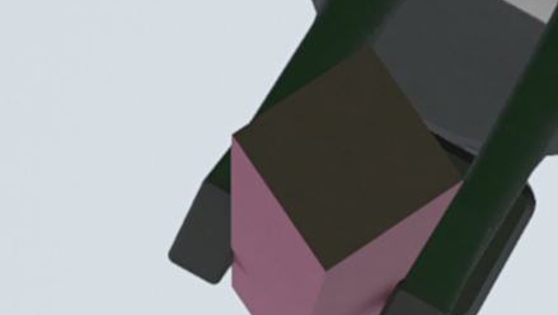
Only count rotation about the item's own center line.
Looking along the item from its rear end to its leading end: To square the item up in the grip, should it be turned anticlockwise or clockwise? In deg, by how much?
26.9° clockwise
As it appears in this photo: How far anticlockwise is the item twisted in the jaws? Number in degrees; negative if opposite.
-26.9
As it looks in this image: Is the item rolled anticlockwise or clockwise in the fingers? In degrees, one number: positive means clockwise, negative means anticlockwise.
26.9
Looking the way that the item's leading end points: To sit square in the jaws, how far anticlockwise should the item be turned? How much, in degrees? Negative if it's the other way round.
-26.9
